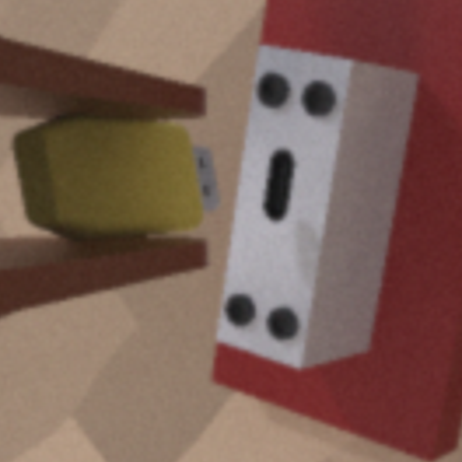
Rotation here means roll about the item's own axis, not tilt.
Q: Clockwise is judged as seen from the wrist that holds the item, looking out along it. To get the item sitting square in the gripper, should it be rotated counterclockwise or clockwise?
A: clockwise
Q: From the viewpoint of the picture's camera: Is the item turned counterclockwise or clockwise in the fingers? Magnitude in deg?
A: counterclockwise, 10.4°
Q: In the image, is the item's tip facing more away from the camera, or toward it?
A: away
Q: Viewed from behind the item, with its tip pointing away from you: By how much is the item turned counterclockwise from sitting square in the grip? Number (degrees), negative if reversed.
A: +10.4
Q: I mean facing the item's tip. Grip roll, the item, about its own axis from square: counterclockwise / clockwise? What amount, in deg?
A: clockwise, 10.4°
